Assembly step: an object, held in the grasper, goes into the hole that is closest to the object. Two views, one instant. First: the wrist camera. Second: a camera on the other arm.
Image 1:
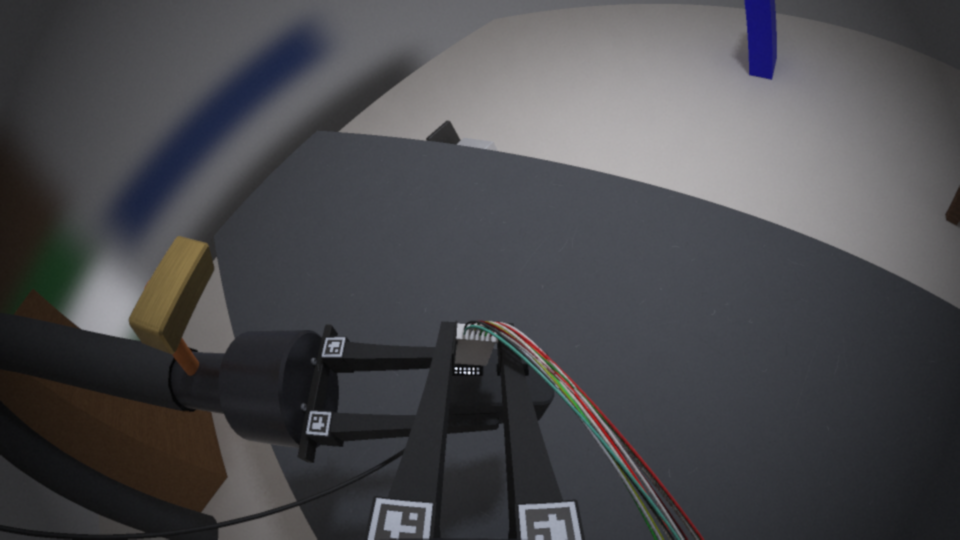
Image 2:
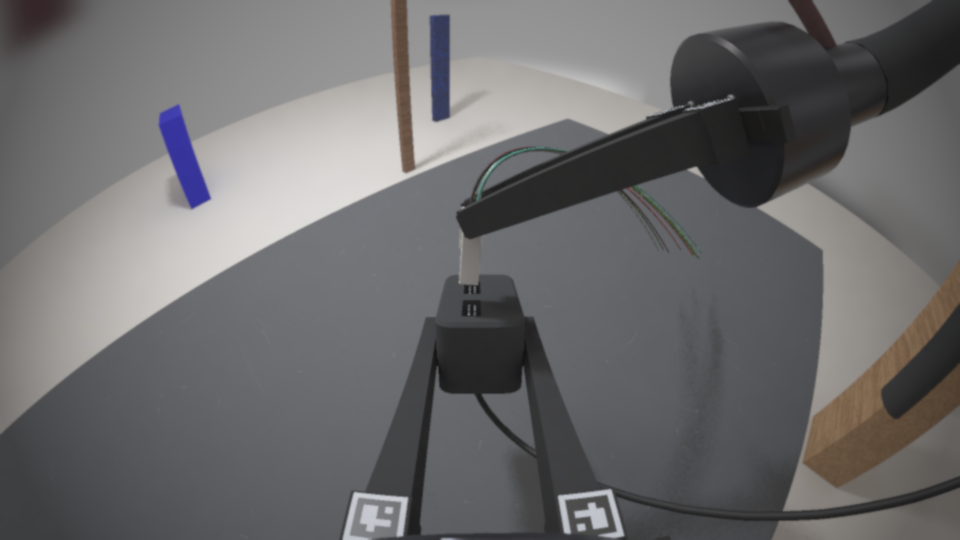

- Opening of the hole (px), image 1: (467,369)
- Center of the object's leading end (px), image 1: (470,358)
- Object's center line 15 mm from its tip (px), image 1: (473,346)
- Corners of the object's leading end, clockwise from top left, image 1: (454,350), (486,353), (486,365), (453,363)
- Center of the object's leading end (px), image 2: (469,279)
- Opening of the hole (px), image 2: (471,307)
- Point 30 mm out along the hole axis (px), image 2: (470,238)
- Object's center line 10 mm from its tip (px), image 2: (471,256)
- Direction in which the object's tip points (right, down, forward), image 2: [-0.07, 0.97, 0.22]
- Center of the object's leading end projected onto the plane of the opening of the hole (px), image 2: (469,306)
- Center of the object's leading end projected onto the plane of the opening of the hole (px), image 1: (469,368)
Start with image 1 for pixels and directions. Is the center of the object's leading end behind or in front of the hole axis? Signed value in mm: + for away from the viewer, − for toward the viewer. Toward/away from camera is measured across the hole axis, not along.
0.9
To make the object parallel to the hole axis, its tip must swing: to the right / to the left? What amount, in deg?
Right, 4 degrees
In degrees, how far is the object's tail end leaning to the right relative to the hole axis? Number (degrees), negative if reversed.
4
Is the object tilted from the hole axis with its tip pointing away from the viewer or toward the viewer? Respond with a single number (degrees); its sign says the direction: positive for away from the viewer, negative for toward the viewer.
4
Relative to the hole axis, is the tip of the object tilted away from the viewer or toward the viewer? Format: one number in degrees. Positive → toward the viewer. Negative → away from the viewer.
-4
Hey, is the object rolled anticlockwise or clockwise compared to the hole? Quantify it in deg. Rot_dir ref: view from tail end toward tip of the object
Clockwise, 2 degrees
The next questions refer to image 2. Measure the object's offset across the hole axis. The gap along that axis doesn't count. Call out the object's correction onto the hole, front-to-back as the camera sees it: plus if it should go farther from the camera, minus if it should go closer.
-1.4 mm
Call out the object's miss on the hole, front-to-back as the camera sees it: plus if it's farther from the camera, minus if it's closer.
+1.4 mm
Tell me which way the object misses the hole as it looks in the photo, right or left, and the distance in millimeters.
Left, 0.7 millimeters
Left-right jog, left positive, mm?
-0.7 mm
